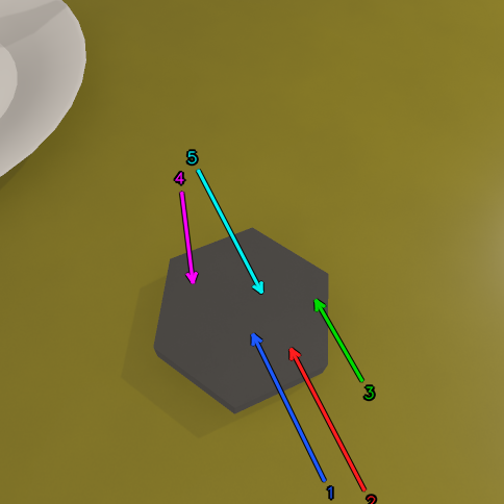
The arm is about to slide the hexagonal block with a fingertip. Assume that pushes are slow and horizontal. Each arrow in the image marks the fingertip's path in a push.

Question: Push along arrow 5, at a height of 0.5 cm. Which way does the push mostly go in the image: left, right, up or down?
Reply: down

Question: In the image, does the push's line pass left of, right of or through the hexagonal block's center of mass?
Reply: Right of it

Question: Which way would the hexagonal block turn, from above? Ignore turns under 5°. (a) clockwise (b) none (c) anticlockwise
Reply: a
